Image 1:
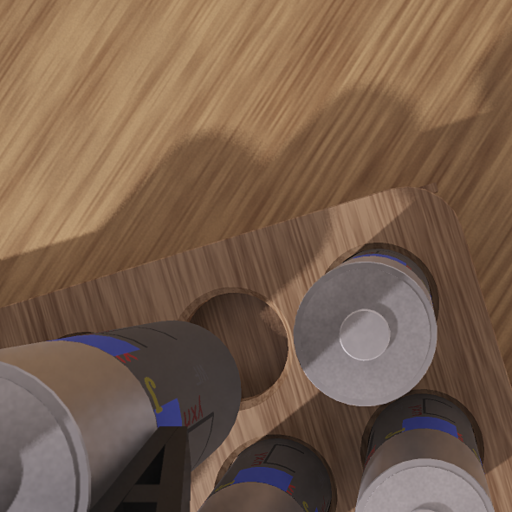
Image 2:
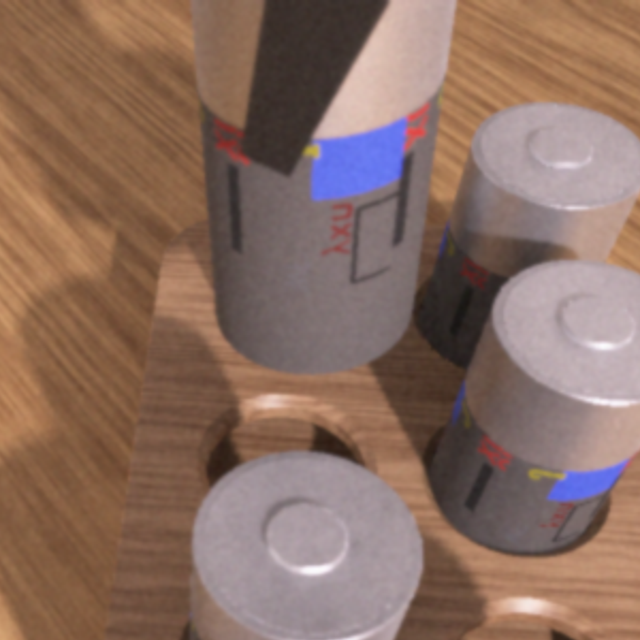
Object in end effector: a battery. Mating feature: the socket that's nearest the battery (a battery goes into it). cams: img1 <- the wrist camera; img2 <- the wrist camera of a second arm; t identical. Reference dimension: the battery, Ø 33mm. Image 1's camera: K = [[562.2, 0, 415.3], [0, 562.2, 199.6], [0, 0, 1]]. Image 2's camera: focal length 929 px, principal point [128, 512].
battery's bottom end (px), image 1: [168, 394]
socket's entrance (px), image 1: [231, 348]
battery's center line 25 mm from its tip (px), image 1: [110, 422]
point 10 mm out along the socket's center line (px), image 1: [220, 357]
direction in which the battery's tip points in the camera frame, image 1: [-0.01, 0.14, 0.99]
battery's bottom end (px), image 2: [311, 306]
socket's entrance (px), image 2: [286, 462]
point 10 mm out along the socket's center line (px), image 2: [291, 433]
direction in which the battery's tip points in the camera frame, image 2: [0.14, 0.58, 0.80]
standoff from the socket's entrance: 44.7 mm
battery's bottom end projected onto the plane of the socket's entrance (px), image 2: [286, 461]
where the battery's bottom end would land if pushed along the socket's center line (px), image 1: [232, 348]
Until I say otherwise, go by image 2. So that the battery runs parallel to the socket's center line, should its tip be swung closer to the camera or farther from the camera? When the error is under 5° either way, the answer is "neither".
neither
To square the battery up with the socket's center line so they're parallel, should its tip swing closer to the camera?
no
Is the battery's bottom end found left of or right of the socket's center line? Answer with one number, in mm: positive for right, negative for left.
-0.1
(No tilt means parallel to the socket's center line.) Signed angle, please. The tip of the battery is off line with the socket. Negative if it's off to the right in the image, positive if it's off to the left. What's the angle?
-5.9°
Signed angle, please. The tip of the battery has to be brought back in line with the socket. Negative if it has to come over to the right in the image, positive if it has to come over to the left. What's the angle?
5.9°
